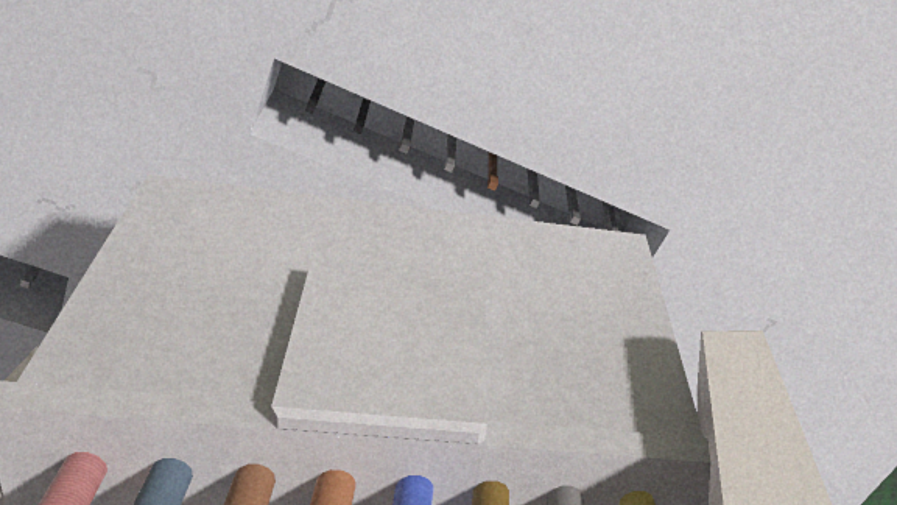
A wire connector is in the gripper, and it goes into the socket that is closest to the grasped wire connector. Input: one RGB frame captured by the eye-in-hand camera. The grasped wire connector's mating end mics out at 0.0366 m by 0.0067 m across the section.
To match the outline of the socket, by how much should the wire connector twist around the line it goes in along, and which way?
Clockwise, 17°.
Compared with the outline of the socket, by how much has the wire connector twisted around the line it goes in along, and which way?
Anticlockwise, 17°.
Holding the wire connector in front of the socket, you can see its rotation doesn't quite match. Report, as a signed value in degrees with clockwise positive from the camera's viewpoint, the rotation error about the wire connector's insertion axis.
-17 degrees
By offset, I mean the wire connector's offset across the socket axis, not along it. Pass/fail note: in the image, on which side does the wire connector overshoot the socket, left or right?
Left
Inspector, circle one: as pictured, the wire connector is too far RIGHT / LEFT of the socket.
Left
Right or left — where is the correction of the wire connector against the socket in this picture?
Right
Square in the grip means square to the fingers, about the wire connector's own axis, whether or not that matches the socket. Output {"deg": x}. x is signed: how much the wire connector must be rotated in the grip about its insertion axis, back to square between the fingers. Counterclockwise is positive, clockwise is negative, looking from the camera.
{"deg": 13}
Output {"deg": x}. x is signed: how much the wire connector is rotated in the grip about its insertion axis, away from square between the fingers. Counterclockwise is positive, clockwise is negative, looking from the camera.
{"deg": -13}
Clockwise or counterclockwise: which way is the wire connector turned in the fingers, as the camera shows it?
clockwise
